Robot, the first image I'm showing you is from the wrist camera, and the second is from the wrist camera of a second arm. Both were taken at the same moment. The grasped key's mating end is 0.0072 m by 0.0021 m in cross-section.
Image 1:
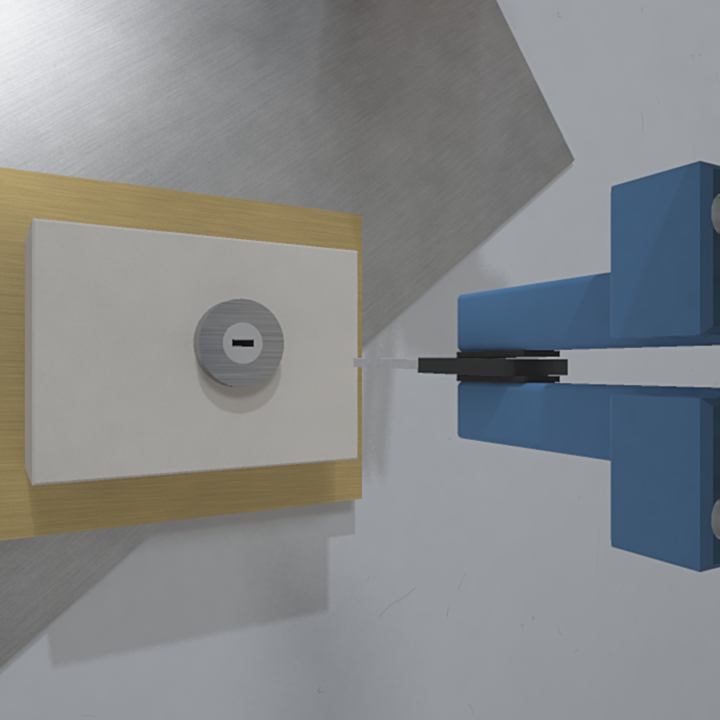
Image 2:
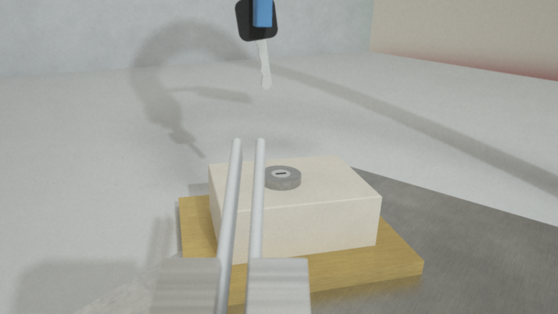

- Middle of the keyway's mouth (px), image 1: [242, 343]
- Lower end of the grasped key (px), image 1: [357, 362]
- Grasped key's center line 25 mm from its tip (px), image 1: [428, 364]
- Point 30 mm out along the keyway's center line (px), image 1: [279, 339]
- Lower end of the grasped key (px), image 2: [266, 89]
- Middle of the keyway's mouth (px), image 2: [280, 173]
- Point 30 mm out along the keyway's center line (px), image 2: [282, 132]
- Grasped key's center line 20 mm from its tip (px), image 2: [262, 57]
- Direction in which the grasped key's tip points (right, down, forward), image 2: [0.13, 0.91, 0.39]
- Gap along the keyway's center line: 57 mm
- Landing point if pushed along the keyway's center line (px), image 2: [265, 170]
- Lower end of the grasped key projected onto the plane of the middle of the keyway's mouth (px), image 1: [271, 363]

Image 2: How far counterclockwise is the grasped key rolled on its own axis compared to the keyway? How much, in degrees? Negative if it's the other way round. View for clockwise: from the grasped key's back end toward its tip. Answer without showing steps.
0

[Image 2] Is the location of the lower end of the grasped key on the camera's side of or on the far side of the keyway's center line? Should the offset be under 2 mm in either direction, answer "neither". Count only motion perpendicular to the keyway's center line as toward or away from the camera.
Far side

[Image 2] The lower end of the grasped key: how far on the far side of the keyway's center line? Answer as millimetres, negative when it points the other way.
4

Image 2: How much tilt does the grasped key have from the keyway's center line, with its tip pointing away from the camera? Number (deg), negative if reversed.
1

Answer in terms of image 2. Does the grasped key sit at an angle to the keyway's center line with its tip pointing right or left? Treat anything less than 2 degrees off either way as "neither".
Right

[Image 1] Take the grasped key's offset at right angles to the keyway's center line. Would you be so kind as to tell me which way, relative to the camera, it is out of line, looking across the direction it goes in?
Away from the camera

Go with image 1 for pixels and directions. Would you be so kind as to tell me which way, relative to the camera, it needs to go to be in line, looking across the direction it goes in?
Toward the camera
